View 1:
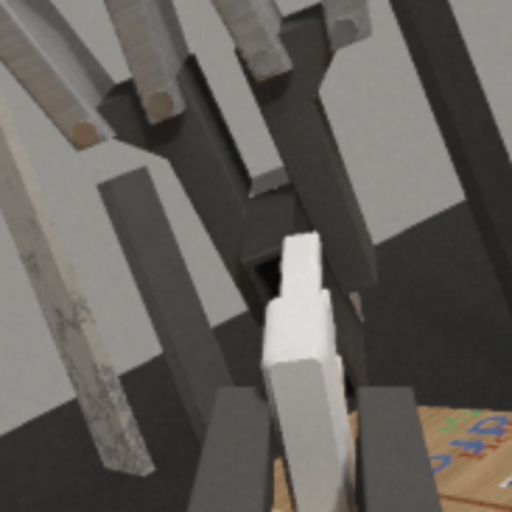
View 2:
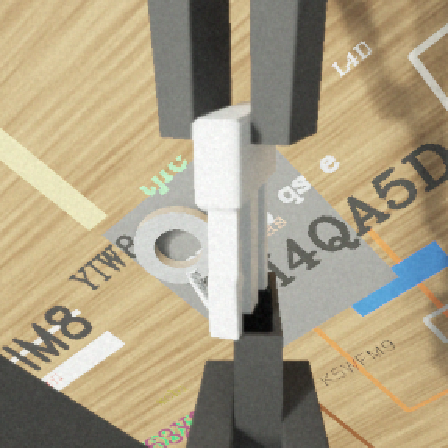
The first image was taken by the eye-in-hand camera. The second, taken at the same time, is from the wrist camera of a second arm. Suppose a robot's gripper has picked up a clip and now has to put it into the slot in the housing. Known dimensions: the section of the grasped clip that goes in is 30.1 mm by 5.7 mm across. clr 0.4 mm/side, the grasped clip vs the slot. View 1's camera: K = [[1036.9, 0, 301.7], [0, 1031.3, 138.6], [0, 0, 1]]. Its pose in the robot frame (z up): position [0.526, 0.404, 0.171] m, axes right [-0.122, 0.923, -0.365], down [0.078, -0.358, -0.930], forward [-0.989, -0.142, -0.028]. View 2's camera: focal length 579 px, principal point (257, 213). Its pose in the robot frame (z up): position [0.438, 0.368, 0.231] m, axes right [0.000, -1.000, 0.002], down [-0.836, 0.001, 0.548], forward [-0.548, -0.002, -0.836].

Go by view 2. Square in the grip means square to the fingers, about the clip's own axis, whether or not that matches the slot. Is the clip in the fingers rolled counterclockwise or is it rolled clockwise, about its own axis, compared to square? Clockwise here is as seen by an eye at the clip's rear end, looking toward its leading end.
Counterclockwise

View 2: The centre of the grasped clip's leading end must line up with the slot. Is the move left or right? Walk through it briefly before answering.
Leading end at (241, 308), slot at (257, 299)
Gap along the axis ≈ 0.1 mm
Pushed straight in, it lands at (241, 308)
Its miss has a component of 15.7 px left
Scale that way ≈ 4.58 px/mm
Offset = 15.7 / 4.58 = 3.4 mm
=> Right

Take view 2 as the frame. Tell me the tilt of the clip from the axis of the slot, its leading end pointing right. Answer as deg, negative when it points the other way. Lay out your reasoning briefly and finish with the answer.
Leading end at (241, 308)
30 mm back along its center line: (240, 170)
If it were straight, that would be at (240, 170)
The difference has a component of 0.0 px right
At about 5.0 px/mm, that's 0.0 / 5.0 = 0.0 mm
Its rear end leans asin(0.0 / 30) = 0° that way
=> 0

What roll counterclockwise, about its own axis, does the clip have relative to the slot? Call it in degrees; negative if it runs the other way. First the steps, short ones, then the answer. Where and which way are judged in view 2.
Across its leading end, its midline runs from (228, 306) to (254, 309)
Matched to the slot, that would run from (228, 308) to (254, 308)
So it's rolled about 14° clockwise
=> -14

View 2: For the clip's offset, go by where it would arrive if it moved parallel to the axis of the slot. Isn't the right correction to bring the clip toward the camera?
No

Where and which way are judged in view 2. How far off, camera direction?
4.5 mm too close to the camera.

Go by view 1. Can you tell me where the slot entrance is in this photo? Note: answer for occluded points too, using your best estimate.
(306, 333)

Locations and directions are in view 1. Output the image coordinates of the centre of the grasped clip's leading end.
(314, 305)

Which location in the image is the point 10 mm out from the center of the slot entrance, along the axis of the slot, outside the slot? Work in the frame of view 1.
(305, 364)

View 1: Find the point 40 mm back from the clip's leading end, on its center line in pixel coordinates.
(314, 452)

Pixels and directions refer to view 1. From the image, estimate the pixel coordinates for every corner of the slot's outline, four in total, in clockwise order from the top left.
(251, 266), (288, 252), (357, 396), (323, 409)

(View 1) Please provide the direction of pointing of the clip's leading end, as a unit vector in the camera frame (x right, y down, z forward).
[0.01, -0.35, 0.94]

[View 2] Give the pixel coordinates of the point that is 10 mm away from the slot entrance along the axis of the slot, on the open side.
(257, 257)

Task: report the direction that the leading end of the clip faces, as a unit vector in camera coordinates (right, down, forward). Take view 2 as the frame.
[0.00, 0.96, 0.28]

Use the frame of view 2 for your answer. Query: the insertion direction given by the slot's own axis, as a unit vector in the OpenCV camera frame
[0.00, 0.96, 0.28]

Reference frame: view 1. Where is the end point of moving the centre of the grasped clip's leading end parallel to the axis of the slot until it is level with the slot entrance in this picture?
(314, 305)
